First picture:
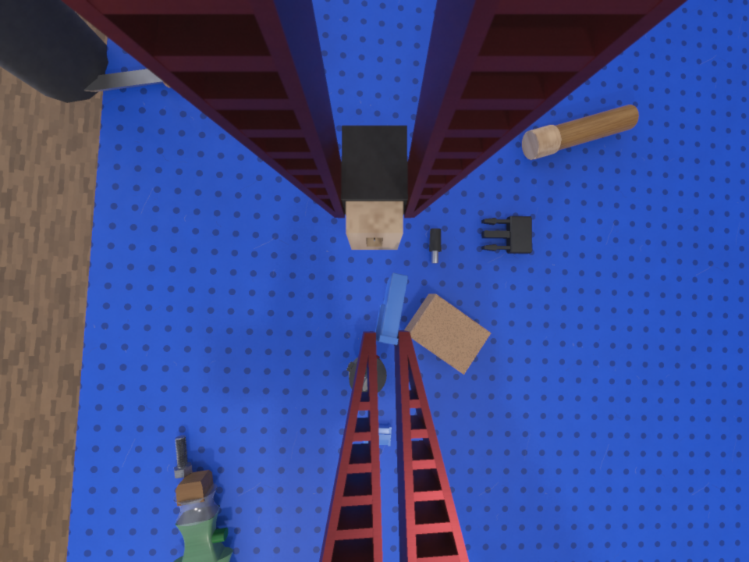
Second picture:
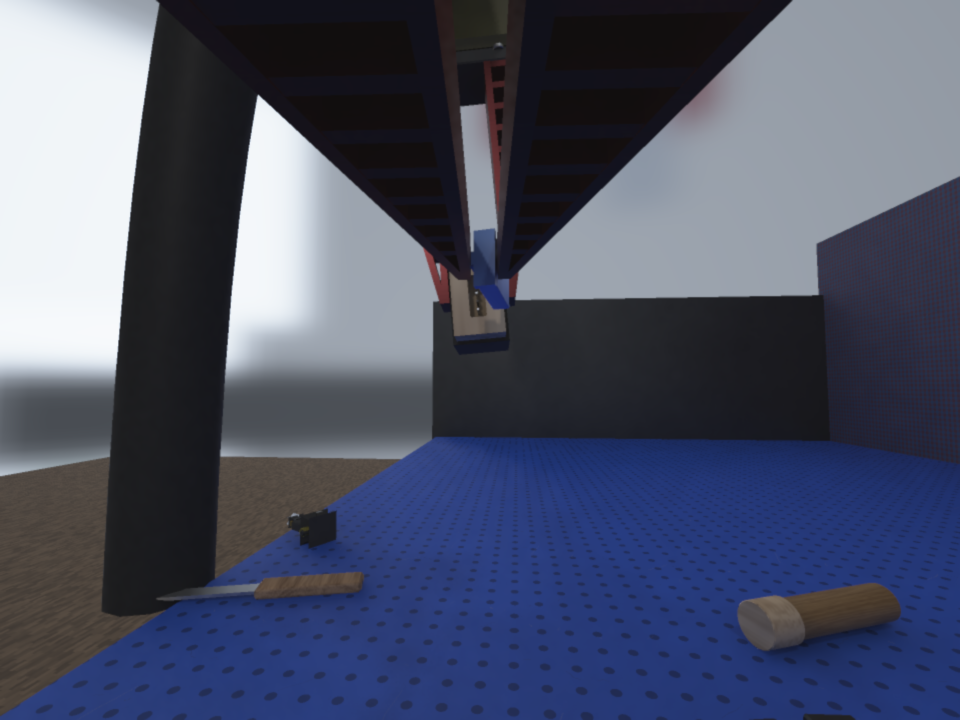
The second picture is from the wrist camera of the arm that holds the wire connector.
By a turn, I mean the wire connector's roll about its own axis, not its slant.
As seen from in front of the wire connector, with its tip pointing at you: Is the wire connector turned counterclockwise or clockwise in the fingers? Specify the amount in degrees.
0.5 degrees counterclockwise
